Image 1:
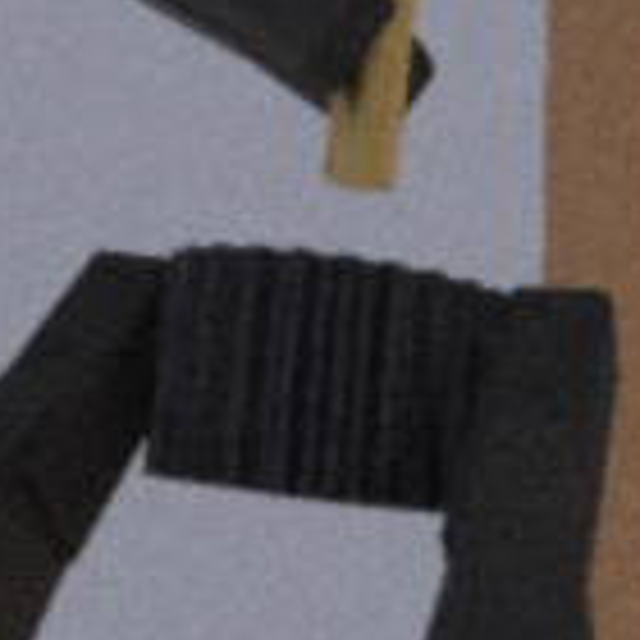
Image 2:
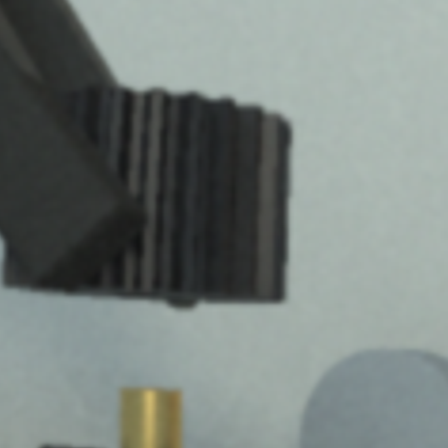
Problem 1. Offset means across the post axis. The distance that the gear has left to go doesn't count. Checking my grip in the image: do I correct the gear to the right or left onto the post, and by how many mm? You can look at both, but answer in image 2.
Right, 1.1 mm

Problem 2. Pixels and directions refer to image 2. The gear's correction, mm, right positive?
1.1 mm
